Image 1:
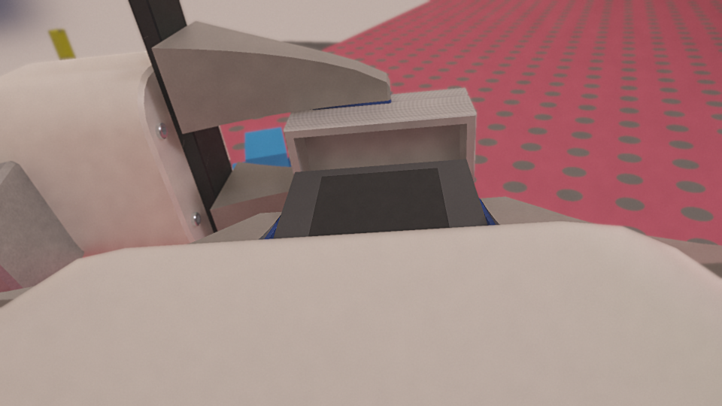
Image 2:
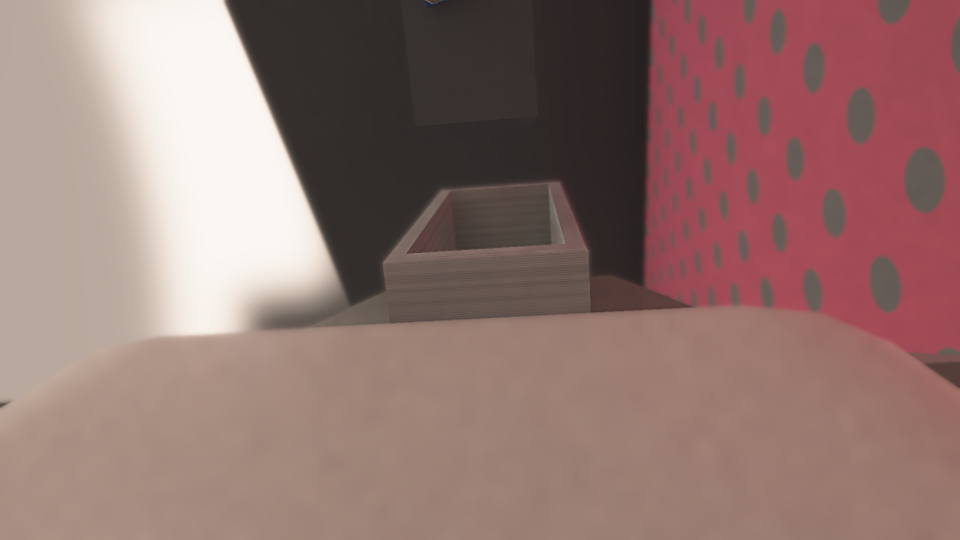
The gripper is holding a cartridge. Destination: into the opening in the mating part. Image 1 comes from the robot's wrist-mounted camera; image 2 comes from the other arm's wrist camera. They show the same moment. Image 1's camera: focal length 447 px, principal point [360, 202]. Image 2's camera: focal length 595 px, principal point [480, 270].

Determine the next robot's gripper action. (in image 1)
It's lined up and straight, so slide it straight in.
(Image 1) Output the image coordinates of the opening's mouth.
[381, 162]
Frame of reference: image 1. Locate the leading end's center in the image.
[381, 187]
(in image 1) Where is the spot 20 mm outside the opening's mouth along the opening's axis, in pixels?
[381, 196]
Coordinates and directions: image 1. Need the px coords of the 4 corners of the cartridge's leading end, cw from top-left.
[300, 173], [460, 161], [460, 202], [309, 212]
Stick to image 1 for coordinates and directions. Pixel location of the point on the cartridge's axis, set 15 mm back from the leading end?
[381, 218]
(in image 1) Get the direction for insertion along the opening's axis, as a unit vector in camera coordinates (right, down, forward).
[0.04, -0.56, 0.83]
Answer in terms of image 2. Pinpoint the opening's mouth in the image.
[493, 210]
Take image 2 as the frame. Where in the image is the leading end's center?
[486, 121]
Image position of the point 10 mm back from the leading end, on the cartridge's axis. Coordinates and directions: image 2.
[482, 60]
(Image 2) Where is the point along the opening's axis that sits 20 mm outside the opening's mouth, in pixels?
[484, 93]
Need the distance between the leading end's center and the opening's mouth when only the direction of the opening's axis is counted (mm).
15
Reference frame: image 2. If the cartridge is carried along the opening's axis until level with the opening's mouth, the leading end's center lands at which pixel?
[493, 210]
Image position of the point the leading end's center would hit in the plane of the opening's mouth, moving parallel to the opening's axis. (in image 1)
[381, 162]
